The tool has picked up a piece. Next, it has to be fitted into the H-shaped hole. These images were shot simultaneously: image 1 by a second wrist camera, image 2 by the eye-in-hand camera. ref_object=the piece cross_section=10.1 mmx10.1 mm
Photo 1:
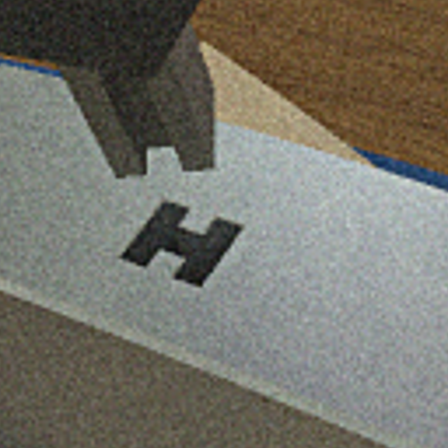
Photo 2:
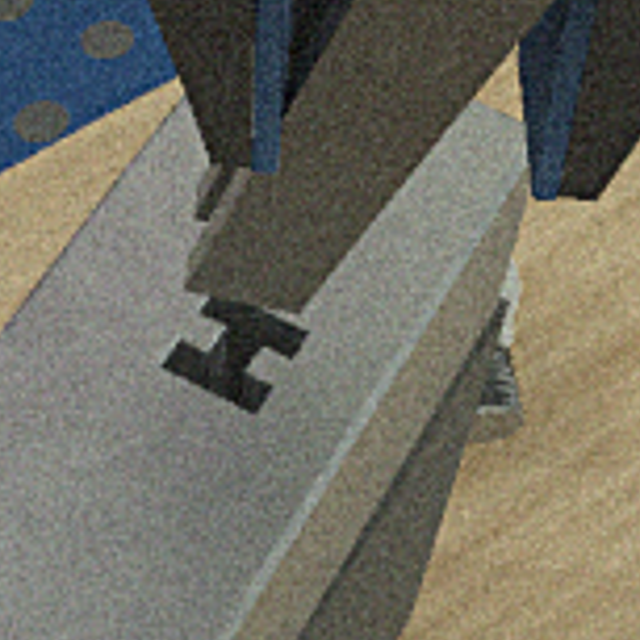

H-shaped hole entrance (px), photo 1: (181, 240)
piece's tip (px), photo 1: (166, 133)
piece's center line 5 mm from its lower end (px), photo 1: (154, 105)
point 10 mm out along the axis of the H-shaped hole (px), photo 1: (172, 173)
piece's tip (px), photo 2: (246, 252)
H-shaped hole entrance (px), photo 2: (235, 347)
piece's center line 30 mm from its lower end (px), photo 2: (363, 71)
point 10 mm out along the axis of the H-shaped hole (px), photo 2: (234, 293)
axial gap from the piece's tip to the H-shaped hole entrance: 16.5 mm
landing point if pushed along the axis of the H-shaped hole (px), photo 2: (247, 346)
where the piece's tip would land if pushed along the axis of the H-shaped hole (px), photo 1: (183, 247)
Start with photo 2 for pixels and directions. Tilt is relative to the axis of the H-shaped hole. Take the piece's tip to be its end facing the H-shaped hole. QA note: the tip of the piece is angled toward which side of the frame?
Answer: Left
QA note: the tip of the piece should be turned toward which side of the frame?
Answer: Right
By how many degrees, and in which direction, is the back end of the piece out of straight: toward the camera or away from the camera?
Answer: 8°, toward the camera
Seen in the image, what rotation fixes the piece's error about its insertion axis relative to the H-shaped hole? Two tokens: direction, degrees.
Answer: clockwise 25
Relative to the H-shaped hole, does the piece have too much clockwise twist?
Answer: No.
